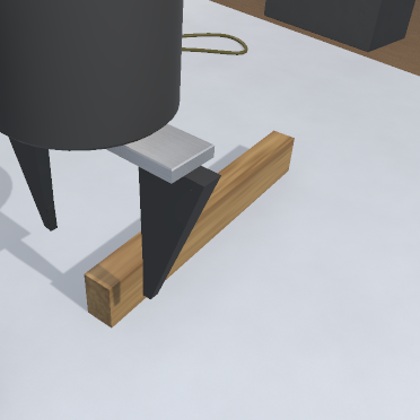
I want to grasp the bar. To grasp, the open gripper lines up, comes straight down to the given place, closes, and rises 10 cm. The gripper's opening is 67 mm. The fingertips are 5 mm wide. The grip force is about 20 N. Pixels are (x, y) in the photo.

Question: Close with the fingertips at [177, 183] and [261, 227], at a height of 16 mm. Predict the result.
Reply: It's held firmly, and lifts cleanly.
